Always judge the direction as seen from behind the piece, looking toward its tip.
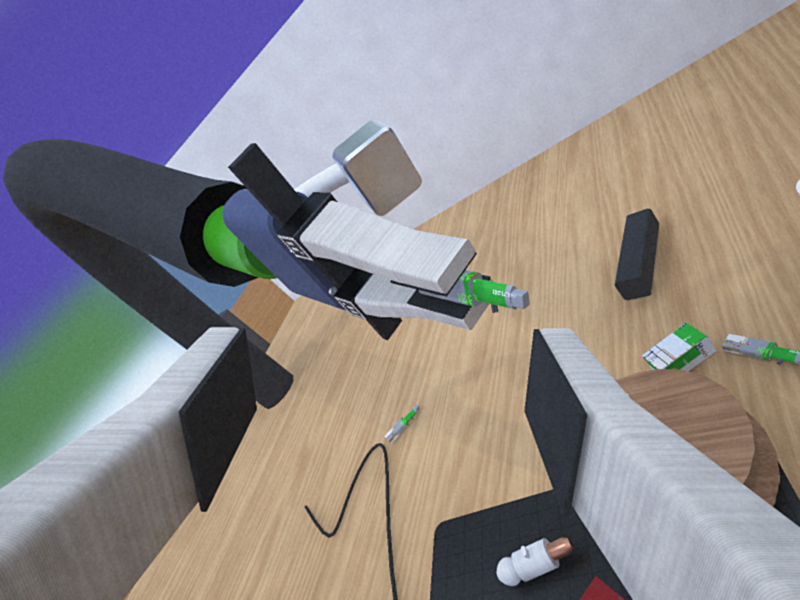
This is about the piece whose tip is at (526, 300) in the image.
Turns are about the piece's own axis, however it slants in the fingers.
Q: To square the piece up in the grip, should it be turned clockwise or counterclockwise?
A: clockwise
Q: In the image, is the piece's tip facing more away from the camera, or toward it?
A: toward
